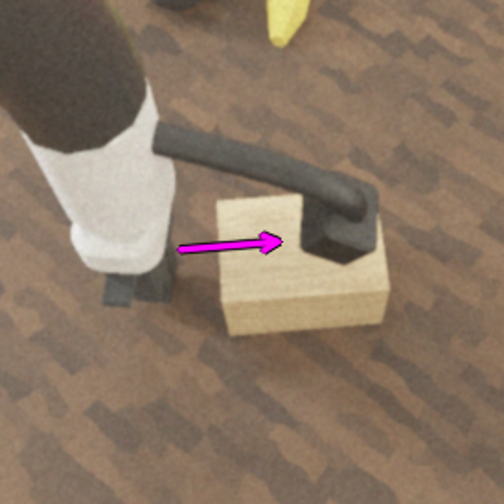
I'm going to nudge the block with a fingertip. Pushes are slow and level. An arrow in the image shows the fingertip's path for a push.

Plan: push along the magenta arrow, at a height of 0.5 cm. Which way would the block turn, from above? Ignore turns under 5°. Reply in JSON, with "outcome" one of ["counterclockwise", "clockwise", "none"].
{"outcome": "clockwise"}
